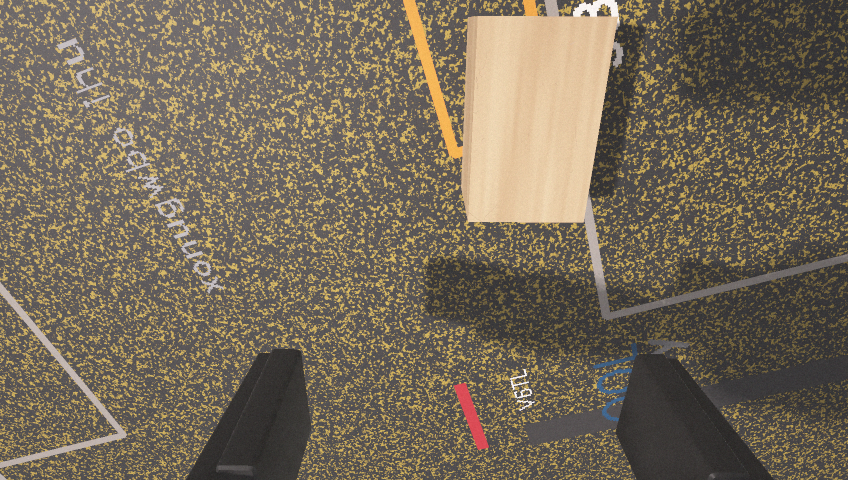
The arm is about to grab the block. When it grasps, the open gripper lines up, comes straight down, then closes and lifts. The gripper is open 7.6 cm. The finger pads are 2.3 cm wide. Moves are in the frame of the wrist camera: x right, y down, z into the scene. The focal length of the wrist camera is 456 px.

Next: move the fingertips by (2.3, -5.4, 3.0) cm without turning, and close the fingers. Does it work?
Yes.

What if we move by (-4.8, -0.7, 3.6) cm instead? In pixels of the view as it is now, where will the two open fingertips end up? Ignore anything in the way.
(185, 332) and (422, 335)

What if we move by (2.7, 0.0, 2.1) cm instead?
(419, 366) and (685, 370)
